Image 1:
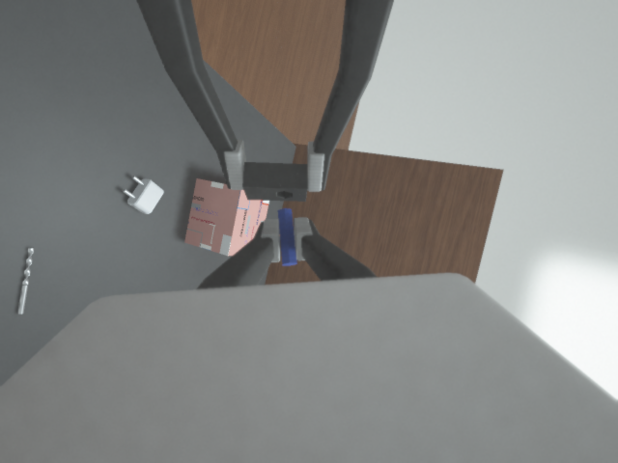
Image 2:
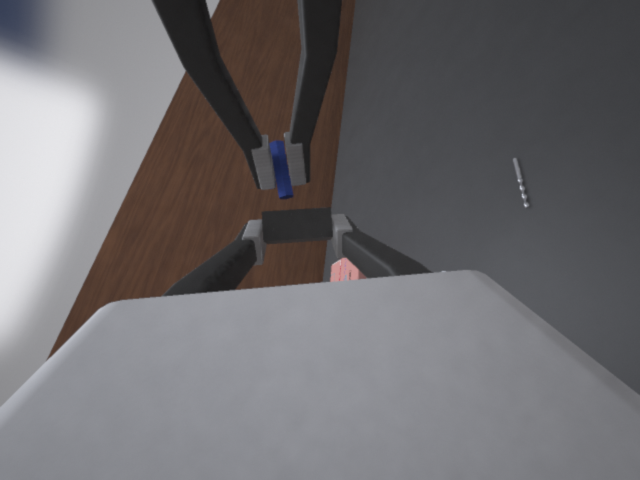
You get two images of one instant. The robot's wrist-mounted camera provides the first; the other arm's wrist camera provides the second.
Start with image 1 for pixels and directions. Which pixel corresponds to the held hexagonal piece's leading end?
[284, 211]
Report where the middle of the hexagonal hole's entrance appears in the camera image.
[284, 194]
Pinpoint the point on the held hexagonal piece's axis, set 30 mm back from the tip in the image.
[289, 260]
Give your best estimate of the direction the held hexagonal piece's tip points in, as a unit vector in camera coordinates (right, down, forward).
[-0.11, -0.95, 0.28]
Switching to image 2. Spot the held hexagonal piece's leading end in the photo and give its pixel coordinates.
[286, 197]
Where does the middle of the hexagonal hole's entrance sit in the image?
[288, 213]
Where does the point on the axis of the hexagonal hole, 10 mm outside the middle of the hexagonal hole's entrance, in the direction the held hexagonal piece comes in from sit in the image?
[287, 195]
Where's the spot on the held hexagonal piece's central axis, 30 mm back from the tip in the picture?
[277, 147]
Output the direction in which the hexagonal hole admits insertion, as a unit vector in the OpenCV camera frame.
[0.07, 0.99, -0.09]
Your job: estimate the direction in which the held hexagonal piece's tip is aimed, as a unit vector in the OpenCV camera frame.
[0.19, 0.98, -0.08]
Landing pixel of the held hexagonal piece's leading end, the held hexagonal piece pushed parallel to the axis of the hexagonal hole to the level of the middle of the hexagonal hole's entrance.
[287, 213]
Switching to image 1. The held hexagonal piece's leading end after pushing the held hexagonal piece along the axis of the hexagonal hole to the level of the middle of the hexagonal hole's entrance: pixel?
[285, 196]
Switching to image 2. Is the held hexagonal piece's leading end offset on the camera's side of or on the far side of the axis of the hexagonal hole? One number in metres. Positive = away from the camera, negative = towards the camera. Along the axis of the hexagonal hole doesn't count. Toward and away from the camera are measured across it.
0.002
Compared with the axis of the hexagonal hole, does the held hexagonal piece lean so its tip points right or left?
right
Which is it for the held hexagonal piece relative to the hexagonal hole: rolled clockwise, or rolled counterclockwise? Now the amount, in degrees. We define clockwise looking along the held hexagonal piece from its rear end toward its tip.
Hard to tell from this view: probably between 8° clockwise and 21° counterclockwise. A closer look or another angle would help.
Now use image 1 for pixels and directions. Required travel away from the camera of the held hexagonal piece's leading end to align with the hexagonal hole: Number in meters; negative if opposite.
-0.002
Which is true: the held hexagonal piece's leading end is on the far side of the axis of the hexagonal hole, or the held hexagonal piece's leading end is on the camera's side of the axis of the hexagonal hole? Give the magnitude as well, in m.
far side, 0.002 m
